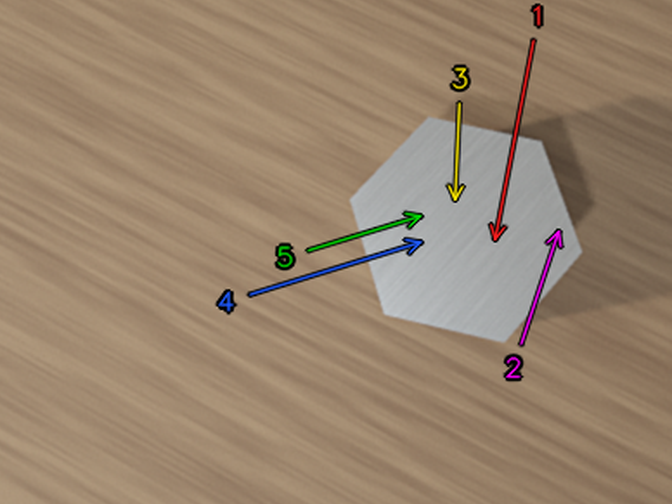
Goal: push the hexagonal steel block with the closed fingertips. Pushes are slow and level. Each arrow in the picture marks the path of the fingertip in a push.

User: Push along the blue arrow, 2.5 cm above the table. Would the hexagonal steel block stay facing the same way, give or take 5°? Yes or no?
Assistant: Yes

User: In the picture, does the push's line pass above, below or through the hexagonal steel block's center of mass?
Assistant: Through it
